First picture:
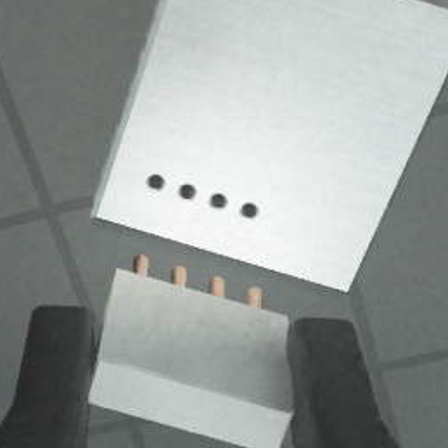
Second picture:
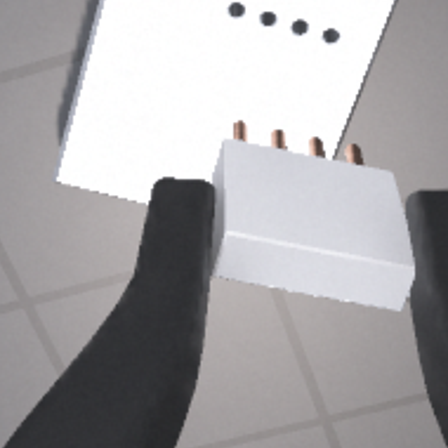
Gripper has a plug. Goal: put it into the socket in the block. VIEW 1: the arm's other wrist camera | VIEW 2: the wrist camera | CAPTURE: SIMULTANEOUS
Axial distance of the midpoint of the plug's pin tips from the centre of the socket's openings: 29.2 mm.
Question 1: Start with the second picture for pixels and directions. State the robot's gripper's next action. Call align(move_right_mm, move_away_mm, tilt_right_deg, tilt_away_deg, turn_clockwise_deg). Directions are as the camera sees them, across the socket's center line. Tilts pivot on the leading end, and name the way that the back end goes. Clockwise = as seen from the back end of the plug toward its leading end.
align(-0.4, -2.9, -2, -1, 2)
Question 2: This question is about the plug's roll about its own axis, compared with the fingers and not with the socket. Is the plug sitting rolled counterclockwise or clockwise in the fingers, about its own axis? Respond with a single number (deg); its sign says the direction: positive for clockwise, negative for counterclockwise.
13
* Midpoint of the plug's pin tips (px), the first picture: [197, 278]
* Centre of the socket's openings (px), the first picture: [202, 197]
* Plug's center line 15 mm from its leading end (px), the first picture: [192, 343]
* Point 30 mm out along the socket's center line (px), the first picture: [202, 300]
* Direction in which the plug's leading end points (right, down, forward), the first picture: [0.10, -0.39, 0.91]
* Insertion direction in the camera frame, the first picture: [0.07, -0.40, 0.91]
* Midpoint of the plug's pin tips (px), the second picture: [296, 138]
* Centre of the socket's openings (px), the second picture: [284, 23]
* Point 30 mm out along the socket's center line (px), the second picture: [291, 122]
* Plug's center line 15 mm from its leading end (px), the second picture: [306, 206]
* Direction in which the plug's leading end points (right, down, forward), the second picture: [-0.03, -0.43, 0.90]
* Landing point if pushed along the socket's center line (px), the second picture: [288, 40]
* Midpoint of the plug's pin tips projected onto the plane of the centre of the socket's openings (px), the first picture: [198, 180]
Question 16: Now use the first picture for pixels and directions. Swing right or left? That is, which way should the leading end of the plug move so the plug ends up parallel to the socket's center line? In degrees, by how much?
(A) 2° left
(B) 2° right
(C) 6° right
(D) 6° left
A
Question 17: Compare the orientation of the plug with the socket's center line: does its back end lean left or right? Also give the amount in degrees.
2° left
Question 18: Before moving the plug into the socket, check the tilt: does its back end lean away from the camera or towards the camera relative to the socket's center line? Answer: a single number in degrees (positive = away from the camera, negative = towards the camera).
-1
